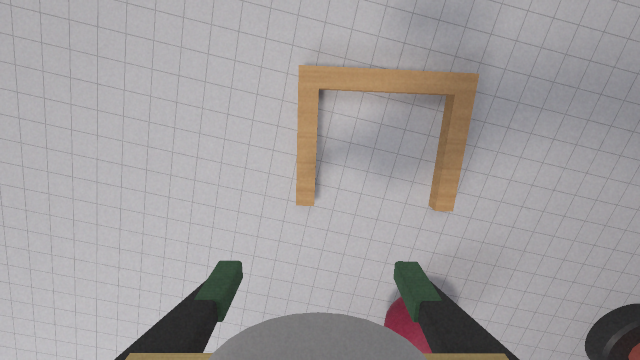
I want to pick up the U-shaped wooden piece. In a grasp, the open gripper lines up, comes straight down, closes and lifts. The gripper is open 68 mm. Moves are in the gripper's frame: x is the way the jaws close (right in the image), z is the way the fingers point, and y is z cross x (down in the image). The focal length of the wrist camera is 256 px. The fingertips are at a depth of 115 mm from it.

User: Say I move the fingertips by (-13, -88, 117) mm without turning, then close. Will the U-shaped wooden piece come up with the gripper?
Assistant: No.

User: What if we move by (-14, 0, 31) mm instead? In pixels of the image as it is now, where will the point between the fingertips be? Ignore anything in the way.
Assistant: (294, 237)

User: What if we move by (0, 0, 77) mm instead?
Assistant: (318, 207)

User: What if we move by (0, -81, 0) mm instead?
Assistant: (319, 78)

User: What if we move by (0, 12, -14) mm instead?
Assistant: (318, 316)

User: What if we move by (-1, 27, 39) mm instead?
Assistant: (317, 269)

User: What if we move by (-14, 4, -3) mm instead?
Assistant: (286, 282)

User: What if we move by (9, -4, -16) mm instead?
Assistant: (342, 287)
